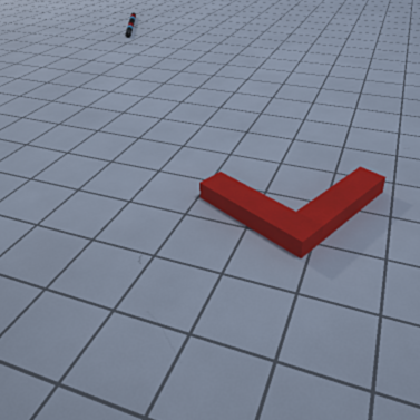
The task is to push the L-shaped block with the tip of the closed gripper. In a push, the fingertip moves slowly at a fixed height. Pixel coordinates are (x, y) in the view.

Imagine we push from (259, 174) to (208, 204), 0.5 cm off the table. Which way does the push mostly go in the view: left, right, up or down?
left

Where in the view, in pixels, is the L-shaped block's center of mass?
(296, 206)

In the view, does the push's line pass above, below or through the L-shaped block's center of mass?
Above it

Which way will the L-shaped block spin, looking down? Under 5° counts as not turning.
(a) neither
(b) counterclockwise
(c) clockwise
b
